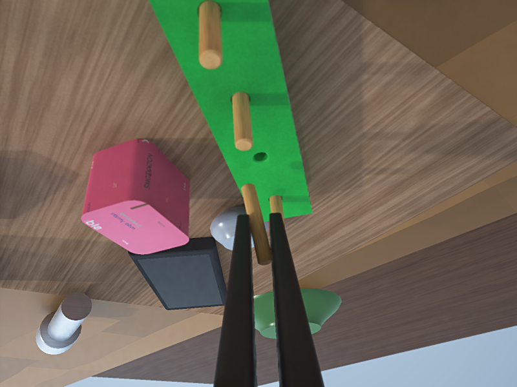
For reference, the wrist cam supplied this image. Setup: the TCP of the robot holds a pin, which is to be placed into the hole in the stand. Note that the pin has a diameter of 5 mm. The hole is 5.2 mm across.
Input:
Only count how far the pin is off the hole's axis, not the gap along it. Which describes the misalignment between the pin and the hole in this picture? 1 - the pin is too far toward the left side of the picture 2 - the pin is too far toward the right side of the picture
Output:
1
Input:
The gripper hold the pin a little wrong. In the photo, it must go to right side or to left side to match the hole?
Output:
Right side
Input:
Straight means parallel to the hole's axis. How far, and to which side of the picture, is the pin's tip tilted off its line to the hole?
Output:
7° to the left
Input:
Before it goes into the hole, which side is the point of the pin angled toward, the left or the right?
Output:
It's angled toward the left.
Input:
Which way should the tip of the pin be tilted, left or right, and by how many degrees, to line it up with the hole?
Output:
Right, 7 degrees
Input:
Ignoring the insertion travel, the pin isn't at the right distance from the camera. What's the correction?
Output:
Bring it closer to the camera.
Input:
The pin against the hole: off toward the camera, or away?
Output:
away
